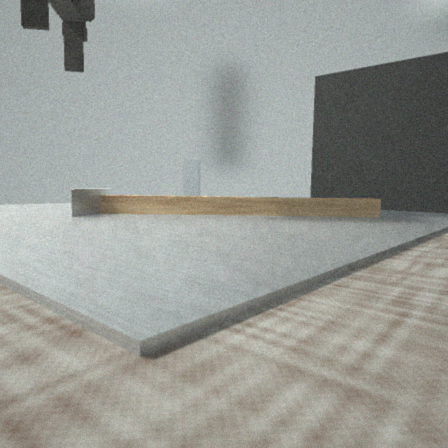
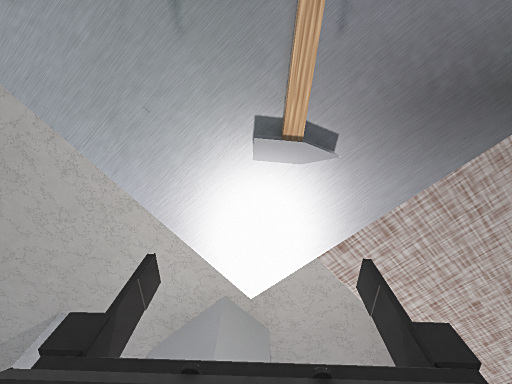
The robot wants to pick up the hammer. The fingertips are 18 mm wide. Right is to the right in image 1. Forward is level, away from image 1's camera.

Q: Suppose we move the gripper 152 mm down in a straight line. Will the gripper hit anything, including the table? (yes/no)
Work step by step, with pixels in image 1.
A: Path of the gripper's tip: (58, 53) to (63, 224)
Height above the table: 139 mm to -13 mm
After 140 mm, a finger hits the table at (55, 215).
Answer: yes
